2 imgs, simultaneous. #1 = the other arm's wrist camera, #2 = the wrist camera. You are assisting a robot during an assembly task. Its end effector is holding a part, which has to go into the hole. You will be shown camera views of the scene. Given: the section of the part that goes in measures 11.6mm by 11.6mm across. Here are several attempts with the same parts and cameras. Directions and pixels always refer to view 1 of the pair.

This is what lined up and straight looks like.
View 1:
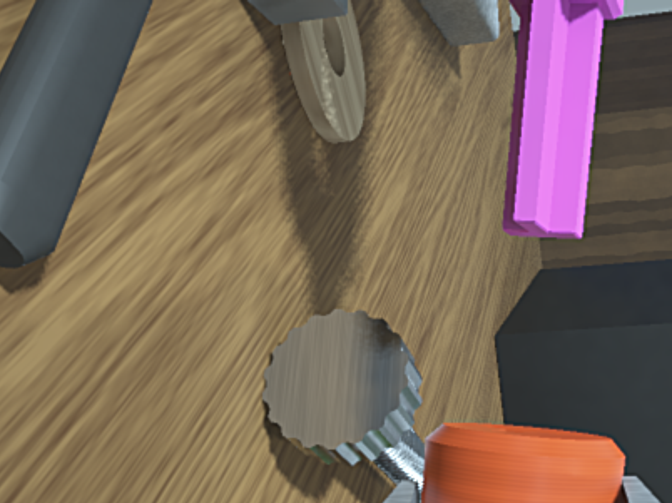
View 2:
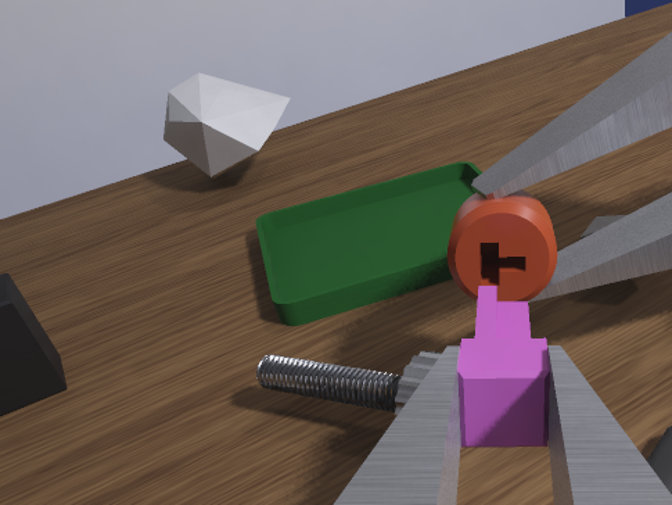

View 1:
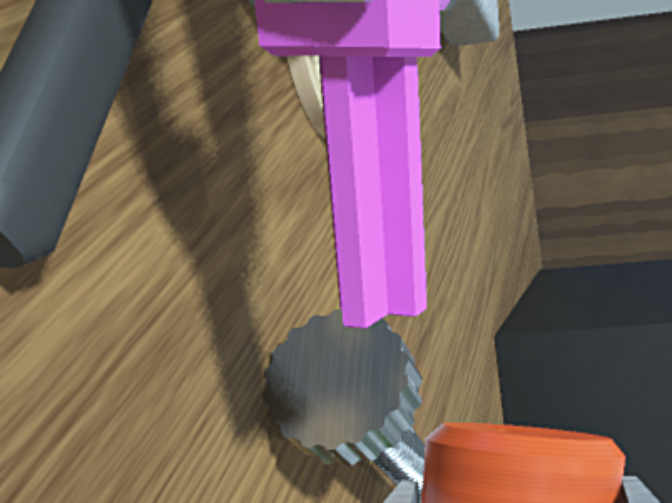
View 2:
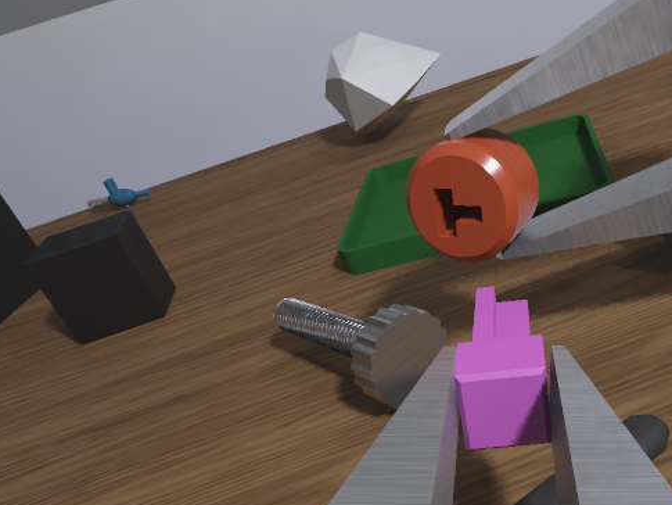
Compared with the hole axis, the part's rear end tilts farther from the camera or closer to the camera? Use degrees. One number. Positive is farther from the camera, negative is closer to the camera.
-19
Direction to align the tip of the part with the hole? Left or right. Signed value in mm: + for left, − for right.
-22.4
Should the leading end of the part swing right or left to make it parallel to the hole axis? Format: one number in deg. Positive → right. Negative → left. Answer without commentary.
-6
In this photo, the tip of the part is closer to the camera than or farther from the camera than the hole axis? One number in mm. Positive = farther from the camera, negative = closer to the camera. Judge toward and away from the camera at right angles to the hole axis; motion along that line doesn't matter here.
-8.2
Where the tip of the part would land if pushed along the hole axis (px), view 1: [365, 420]

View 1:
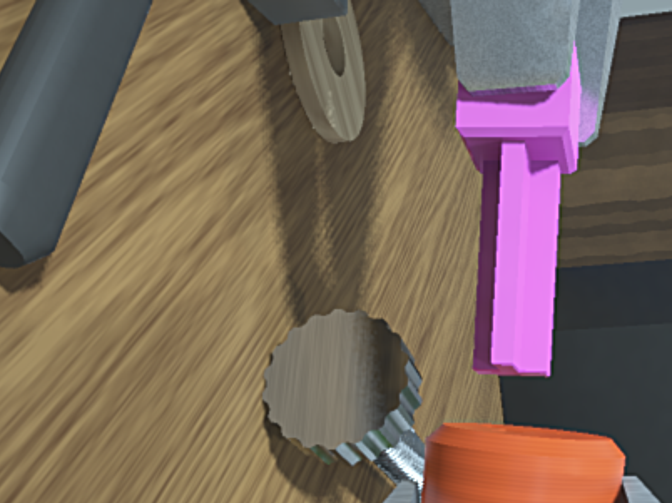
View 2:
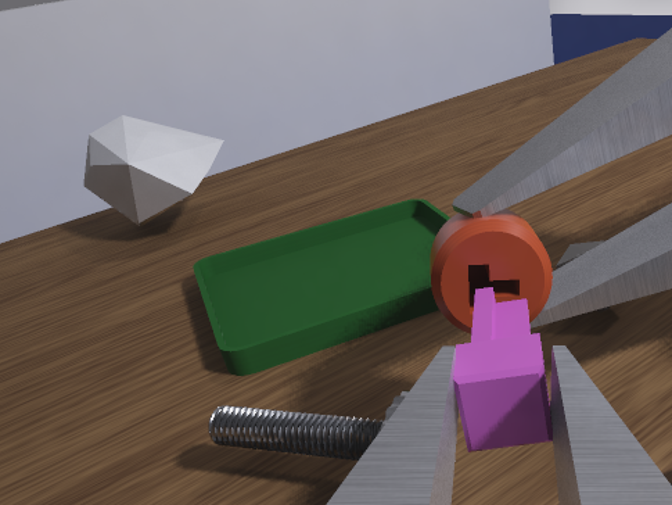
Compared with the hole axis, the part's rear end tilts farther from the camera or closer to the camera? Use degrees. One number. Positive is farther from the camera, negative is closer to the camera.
7
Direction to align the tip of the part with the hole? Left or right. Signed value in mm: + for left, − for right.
-2.2
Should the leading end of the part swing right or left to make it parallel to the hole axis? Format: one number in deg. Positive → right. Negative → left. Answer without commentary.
-2
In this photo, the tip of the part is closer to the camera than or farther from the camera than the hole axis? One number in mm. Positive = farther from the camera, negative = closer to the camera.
-0.7
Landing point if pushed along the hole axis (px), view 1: [502, 429]

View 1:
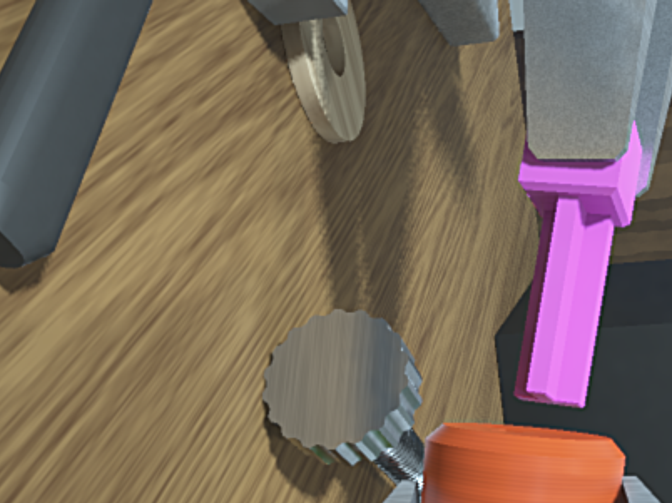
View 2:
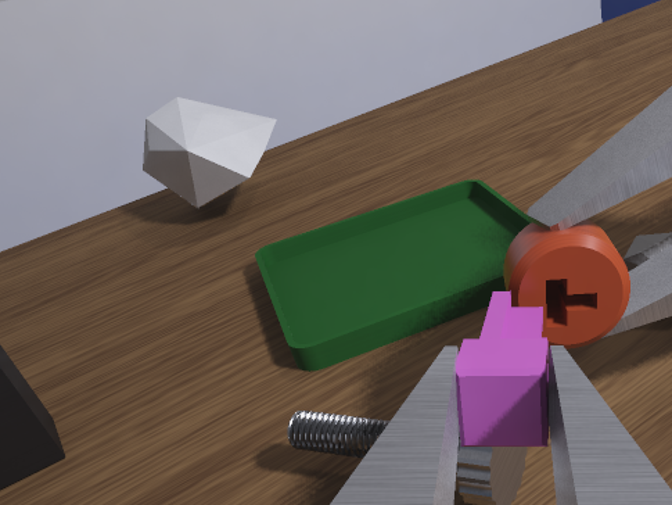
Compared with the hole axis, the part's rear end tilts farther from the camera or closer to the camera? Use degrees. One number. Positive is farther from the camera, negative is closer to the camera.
8
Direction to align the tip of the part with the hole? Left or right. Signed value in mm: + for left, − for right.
3.8
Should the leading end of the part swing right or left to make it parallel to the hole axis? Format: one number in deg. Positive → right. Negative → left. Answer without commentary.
4
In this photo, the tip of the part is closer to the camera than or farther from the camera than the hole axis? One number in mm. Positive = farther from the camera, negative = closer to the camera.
13.0
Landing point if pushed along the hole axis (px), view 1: [541, 428]

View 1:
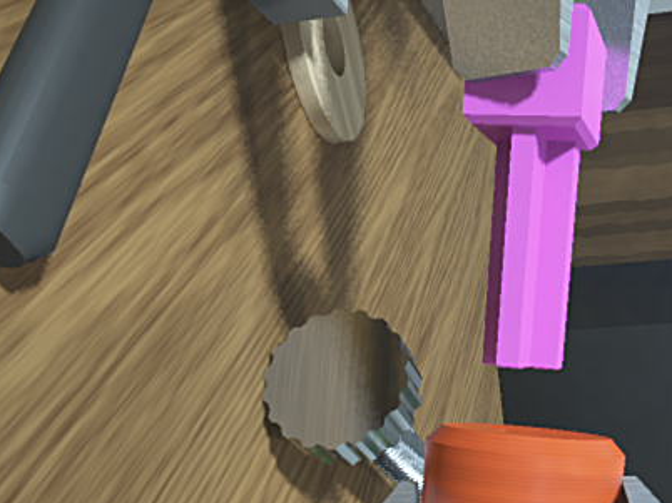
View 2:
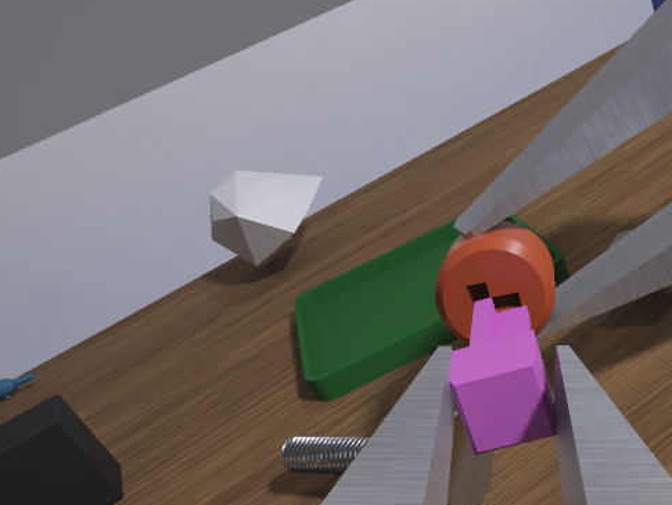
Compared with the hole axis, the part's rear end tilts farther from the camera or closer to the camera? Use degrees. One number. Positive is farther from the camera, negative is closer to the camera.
-3
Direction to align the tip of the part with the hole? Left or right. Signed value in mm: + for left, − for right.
-1.0
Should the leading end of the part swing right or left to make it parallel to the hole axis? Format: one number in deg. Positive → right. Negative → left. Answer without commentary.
-1
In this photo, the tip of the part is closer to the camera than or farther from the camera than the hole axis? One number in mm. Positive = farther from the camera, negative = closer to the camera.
-2.7
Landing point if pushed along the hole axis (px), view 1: [510, 430]
